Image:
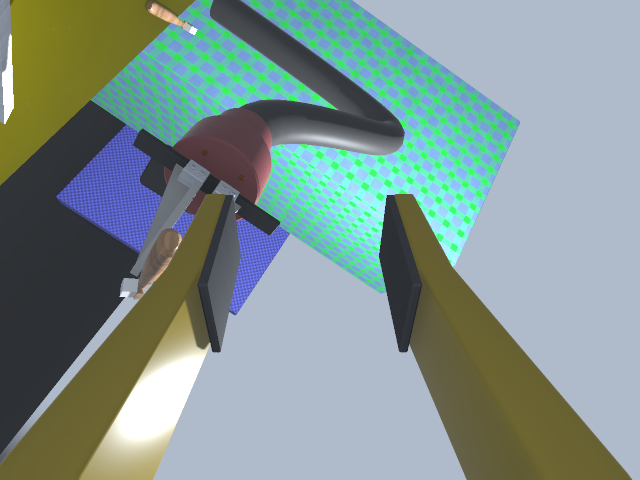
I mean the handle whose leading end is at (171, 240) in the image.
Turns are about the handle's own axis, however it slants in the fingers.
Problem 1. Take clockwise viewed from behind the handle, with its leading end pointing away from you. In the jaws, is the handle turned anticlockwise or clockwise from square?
Clockwise
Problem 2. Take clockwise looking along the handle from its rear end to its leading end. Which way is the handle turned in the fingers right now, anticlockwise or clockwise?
Clockwise
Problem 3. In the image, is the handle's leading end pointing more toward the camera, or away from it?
Toward
